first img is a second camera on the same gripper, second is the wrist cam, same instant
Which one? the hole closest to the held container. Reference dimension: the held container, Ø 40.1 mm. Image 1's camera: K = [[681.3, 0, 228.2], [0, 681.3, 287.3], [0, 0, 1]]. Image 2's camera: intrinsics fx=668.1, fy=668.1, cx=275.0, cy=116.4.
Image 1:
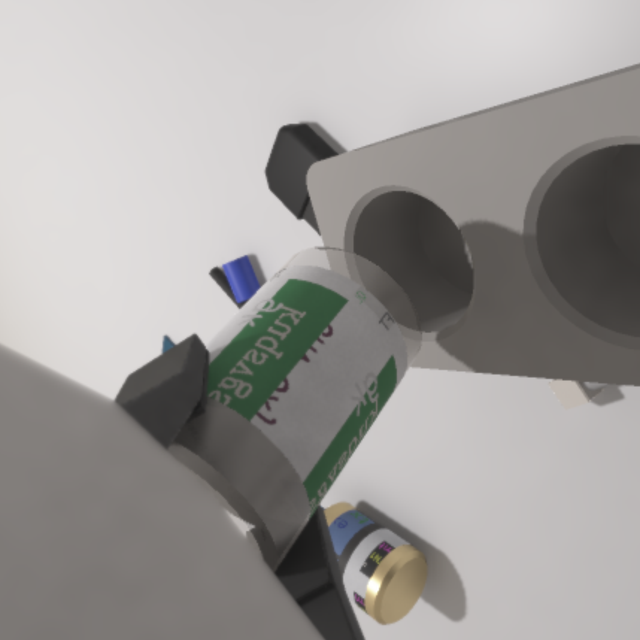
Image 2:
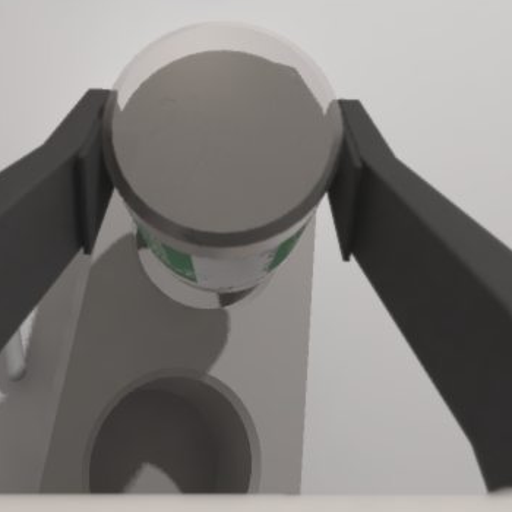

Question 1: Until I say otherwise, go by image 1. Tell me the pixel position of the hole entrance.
(404, 265)
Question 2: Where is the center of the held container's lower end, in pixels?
(350, 309)
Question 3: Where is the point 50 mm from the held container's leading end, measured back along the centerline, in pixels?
(238, 448)
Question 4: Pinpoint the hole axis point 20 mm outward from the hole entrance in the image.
(354, 289)
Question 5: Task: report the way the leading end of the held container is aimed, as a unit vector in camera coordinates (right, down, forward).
[0.58, -0.57, 0.59]
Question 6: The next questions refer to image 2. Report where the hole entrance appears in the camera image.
(208, 235)
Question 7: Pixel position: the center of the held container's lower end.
(222, 214)
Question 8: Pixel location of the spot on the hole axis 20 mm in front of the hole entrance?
(229, 213)
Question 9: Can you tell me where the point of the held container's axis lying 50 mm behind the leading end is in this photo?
(223, 156)
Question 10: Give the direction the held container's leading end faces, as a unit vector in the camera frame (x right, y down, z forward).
[-0.08, 0.36, 0.93]
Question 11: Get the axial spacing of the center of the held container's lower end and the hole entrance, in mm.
26.0 mm
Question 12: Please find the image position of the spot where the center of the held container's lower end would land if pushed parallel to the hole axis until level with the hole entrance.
(195, 243)
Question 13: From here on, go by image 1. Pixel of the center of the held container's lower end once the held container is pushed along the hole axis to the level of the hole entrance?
(415, 276)
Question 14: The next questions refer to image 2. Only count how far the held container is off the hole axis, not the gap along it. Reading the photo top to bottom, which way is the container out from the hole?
Toward the bottom
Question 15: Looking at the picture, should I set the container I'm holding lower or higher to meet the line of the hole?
higher
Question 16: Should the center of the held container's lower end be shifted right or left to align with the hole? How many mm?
Right, 3.6 mm
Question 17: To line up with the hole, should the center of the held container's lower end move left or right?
Right
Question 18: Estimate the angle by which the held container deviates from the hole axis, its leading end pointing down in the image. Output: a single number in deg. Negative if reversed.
-7.9
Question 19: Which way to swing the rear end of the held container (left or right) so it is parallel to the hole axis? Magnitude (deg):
Right, 16.6°
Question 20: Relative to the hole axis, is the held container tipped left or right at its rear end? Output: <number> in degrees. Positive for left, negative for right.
16.6
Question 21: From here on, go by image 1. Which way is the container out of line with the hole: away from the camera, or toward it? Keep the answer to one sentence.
It is out of line toward the camera.
